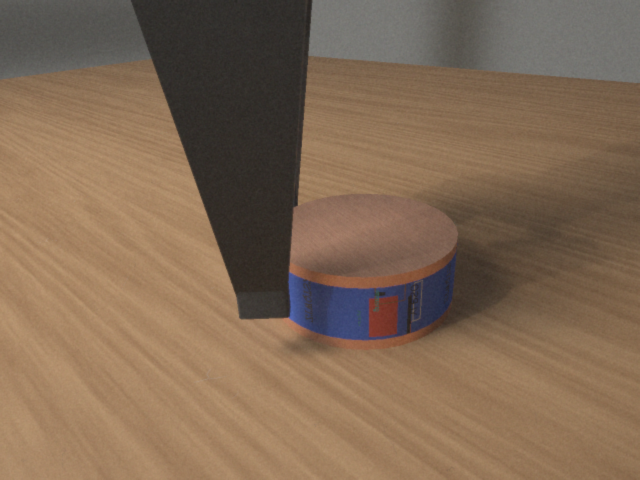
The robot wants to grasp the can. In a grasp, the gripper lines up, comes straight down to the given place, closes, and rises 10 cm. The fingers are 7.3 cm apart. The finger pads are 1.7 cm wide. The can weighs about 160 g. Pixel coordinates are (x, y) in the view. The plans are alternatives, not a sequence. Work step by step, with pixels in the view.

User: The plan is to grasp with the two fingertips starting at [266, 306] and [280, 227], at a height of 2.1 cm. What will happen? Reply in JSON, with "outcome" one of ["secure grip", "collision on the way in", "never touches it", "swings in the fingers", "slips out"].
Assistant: Way in: clear.
The fingers overlap it by 1.4 cm from their tips.
They meet a corner or a slope.
That's too steep for friction to hold.
Answer: {"outcome": "slips out"}

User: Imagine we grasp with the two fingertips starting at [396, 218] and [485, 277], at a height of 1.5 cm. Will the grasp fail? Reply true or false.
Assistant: Way in: clear.
The fingers overlap it by 2.0 cm from their tips.
They meet a corner or a slope.
That's too steep for friction to hold.
Answer: true
